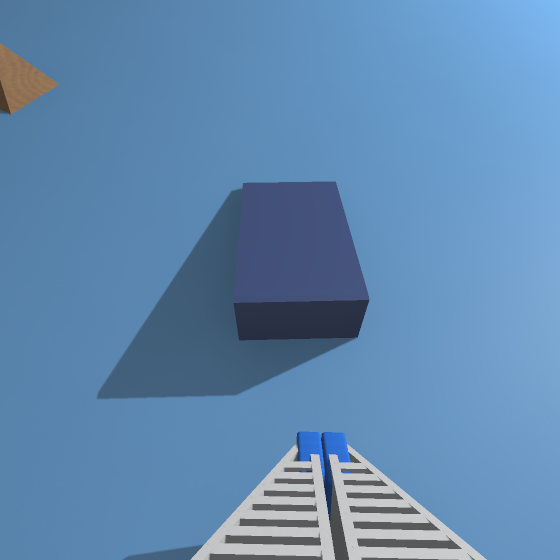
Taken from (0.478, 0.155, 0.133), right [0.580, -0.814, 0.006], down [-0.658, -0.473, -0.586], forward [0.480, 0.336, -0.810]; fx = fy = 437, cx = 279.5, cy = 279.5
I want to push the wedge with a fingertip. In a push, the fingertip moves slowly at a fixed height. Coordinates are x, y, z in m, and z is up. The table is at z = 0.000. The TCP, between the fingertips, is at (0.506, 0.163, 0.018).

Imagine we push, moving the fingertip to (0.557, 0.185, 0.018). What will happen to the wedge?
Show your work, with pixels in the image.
The push goes from (319, 459) to (343, 284).
In the image, it goes mostly up.
The center of mass is at (295, 260). Projected to the push's height, it's at (296, 242).
The push's line passes right of the center of mass.
Pushing up, right of the center of mass, turns it counterclockwise.
Answer: It slides, and turns counterclockwise by about 10° (seen from above).

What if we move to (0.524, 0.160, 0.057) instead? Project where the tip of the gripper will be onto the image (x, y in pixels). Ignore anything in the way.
(397, 340)

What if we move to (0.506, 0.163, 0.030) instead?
(323, 446)
